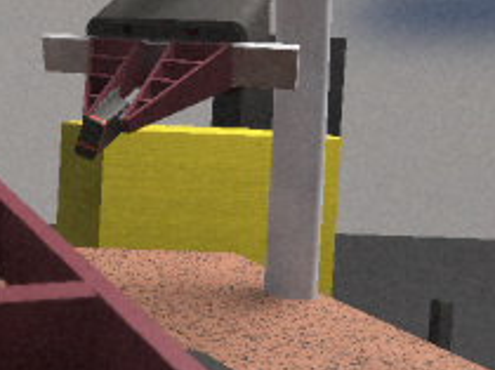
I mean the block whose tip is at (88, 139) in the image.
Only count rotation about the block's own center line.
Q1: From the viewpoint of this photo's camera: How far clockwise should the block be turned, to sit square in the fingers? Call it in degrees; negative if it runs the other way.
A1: -18

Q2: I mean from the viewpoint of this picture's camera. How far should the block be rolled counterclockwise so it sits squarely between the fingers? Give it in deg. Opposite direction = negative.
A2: 18
